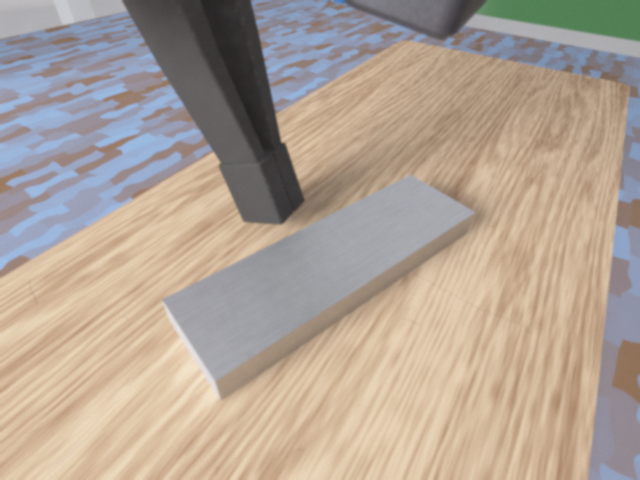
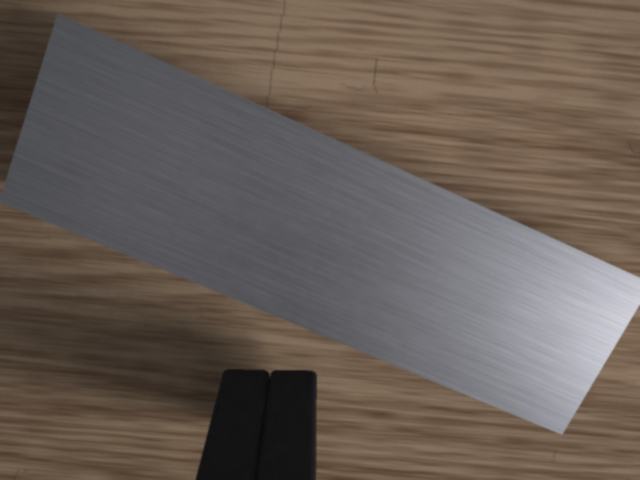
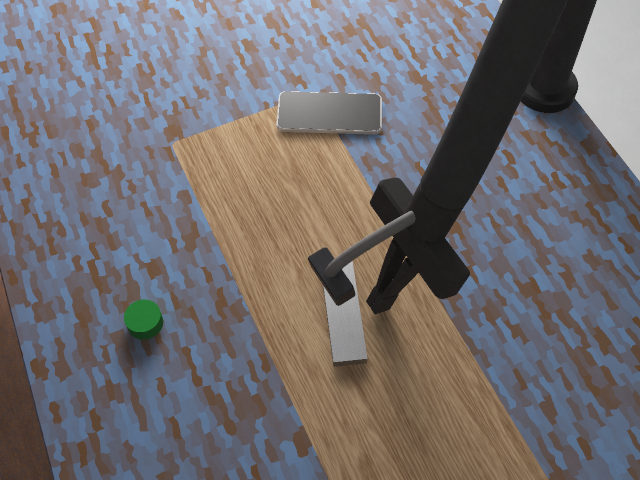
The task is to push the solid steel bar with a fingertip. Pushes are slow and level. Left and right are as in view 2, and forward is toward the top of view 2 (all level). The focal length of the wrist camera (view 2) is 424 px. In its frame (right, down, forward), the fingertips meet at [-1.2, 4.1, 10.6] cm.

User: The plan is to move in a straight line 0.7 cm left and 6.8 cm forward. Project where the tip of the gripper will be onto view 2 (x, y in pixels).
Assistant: [234, 125]

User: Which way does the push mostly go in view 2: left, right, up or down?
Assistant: up

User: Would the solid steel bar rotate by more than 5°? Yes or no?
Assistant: Yes

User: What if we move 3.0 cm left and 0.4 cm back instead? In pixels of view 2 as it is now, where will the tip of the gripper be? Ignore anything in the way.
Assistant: [153, 420]

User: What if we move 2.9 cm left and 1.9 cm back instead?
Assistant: [160, 473]

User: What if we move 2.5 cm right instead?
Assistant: [372, 404]

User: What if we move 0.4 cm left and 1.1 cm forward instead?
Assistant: [253, 363]

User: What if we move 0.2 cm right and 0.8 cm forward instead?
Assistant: [280, 375]

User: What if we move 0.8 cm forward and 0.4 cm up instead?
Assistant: [269, 384]
